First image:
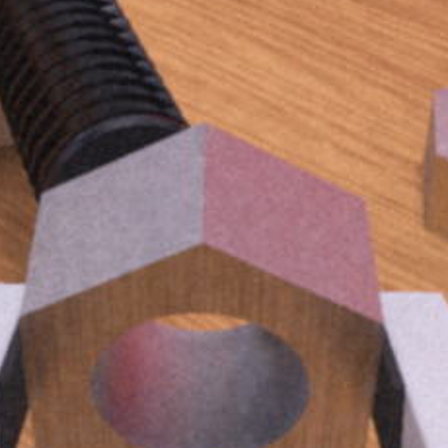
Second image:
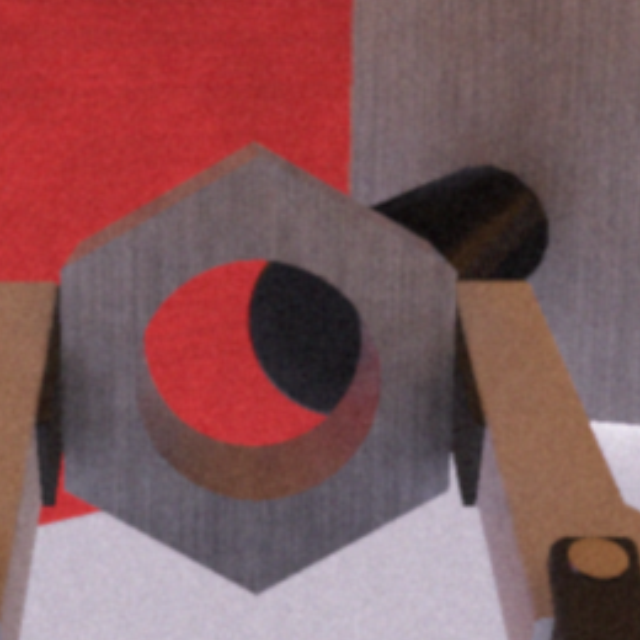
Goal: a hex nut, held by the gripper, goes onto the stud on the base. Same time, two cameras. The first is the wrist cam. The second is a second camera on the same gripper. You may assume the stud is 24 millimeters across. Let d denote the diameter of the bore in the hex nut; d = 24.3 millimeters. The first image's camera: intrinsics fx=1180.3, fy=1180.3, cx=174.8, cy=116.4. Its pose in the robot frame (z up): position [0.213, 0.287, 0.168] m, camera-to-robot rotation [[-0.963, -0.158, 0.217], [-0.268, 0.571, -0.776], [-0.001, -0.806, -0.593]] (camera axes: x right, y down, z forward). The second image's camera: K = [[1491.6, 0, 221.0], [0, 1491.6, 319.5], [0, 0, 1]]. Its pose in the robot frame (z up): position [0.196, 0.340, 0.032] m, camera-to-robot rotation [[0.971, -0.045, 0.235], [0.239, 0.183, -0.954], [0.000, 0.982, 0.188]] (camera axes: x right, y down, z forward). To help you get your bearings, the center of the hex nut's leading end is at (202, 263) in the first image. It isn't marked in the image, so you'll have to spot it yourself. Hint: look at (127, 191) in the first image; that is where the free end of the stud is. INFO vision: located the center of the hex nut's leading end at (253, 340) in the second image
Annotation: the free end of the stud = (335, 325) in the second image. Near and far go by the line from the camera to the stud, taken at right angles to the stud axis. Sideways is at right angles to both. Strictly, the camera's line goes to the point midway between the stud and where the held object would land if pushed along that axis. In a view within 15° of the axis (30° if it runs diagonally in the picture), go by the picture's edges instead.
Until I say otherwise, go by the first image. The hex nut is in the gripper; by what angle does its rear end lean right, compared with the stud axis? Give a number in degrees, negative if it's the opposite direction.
-19

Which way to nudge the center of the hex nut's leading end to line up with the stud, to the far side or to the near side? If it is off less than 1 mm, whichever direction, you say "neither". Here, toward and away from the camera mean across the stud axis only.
Near side

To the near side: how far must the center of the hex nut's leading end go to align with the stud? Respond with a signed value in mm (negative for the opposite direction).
+2.4

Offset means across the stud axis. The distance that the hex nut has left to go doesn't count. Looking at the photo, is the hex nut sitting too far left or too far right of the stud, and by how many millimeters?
Too far right, 4.6 mm

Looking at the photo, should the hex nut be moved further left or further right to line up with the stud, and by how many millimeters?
Further left, 4.6 mm
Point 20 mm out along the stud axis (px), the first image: (175, 293)
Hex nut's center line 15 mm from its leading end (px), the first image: (200, 354)
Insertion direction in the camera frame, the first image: [-0.32, -0.56, 0.76]
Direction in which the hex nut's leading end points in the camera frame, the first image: [0.03, -0.59, 0.80]
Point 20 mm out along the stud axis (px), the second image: (283, 359)
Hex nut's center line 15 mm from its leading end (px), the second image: (256, 370)
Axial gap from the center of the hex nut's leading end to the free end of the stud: 15.4 mm
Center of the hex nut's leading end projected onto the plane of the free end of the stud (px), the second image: (294, 316)
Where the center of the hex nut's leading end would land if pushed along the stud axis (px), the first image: (163, 188)

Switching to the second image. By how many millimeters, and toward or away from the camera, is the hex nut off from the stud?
3.8 mm away from the camera.

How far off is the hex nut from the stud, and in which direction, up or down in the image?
3.5 mm up
